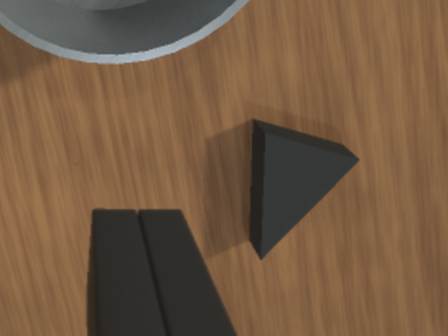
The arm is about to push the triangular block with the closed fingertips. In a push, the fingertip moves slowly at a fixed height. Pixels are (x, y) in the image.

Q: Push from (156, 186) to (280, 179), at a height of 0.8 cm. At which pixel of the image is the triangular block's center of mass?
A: (287, 177)

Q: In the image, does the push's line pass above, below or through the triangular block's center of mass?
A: Through it

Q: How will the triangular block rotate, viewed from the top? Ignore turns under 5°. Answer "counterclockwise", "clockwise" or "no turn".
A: no turn
